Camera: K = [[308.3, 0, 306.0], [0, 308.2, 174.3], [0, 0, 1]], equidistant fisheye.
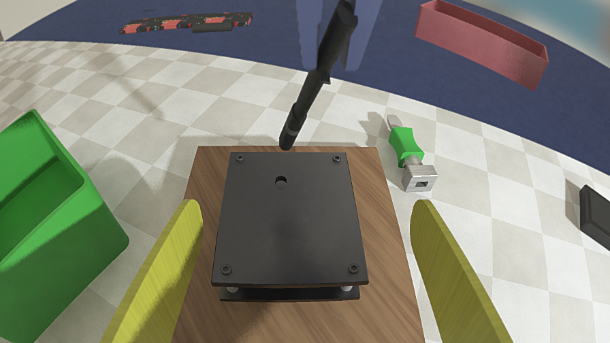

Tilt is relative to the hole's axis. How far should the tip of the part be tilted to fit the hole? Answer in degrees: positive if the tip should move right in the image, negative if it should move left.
+14°

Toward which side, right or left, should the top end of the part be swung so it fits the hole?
left

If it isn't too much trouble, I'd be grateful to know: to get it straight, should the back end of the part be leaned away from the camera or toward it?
Away

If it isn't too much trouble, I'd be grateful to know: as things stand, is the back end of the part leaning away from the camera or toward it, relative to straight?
Toward

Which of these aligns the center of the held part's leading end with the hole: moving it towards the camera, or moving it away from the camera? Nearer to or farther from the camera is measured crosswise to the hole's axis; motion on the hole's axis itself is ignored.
away

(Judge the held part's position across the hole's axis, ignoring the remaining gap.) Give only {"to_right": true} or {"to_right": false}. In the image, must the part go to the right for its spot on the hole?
{"to_right": false}

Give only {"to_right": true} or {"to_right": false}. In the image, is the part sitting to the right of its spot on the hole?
{"to_right": true}

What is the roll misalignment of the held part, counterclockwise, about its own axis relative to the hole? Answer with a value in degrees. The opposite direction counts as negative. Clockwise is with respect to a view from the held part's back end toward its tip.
2

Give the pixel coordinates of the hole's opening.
[280, 182]

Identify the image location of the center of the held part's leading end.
[285, 142]

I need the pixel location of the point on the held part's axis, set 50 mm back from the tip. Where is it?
[332, 42]

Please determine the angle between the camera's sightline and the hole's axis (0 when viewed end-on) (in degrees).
41 deg

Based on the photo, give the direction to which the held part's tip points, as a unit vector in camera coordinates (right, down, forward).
[-0.30, 0.44, 0.85]

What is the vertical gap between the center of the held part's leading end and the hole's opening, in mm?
27.2 mm

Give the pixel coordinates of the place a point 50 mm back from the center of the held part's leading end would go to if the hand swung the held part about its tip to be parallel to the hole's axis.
[287, 13]

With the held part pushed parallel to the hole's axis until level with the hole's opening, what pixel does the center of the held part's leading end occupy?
[284, 188]
